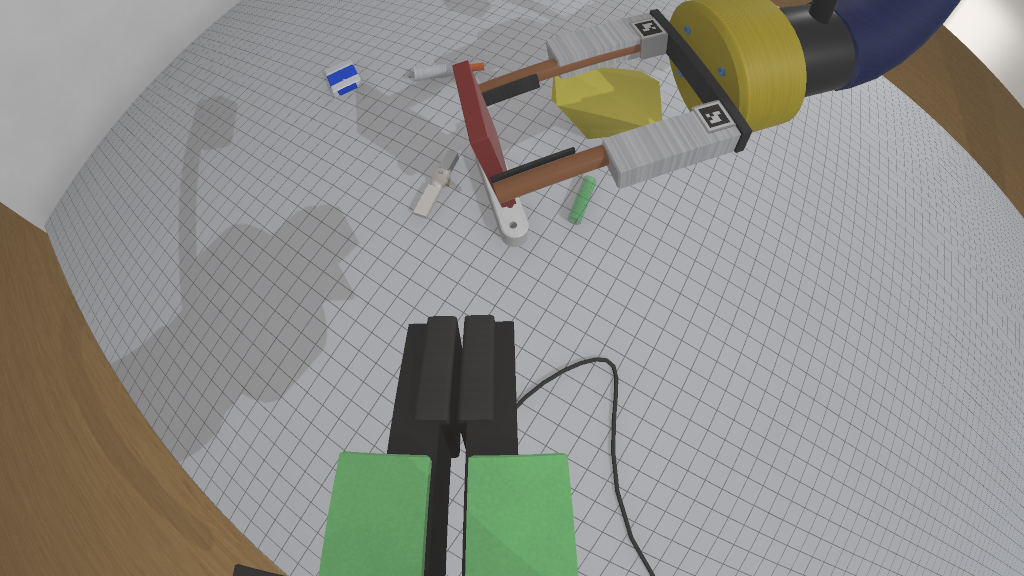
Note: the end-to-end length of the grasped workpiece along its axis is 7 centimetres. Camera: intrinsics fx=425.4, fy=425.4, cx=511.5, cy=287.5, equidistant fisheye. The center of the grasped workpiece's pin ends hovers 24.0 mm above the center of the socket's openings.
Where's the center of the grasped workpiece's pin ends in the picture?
(502, 175)
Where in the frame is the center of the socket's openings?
(503, 197)
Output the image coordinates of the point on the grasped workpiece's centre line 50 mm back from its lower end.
(480, 124)
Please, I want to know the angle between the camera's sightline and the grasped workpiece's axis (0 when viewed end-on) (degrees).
33.4 degrees
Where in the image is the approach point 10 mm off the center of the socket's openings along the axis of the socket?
(503, 188)
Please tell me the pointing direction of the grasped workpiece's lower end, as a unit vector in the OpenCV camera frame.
[0.20, 0.27, 0.94]
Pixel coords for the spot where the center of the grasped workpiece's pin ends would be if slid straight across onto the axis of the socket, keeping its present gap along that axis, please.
(502, 175)
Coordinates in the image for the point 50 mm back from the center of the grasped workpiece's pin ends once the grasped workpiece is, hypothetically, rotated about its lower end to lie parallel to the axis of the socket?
(500, 117)
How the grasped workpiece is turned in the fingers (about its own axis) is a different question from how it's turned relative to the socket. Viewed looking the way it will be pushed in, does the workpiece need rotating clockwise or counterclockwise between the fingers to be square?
counterclockwise
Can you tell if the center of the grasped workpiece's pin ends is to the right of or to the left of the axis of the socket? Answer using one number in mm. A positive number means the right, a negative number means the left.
0.0
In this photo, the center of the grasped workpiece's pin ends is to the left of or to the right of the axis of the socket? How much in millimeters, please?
0.0 mm
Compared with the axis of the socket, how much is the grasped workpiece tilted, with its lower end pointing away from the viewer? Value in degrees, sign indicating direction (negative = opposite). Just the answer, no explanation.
3.4
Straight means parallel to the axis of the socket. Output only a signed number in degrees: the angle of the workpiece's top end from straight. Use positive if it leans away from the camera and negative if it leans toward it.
-3.4
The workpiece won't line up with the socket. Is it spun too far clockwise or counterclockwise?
It's spun 4.3° too far clockwise.
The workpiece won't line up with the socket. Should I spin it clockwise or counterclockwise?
Spin it 4.3° counterclockwise.
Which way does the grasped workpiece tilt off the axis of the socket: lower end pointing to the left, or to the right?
right
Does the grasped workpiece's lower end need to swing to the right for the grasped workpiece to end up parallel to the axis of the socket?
no
